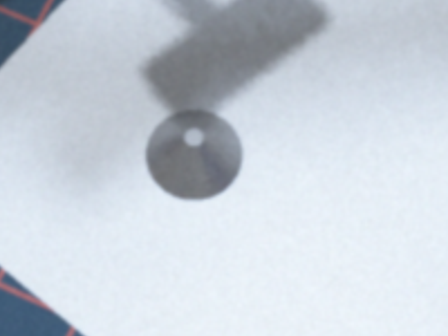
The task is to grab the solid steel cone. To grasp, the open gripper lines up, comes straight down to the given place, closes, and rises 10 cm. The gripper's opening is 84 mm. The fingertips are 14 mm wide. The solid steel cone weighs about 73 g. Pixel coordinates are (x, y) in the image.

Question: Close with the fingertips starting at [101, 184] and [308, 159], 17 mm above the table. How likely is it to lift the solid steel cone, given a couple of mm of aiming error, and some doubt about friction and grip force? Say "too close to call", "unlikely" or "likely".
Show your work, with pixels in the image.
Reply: Way in: clear.
Between the pads: nothing. They close 4 mm to the side of it.
Answer: unlikely
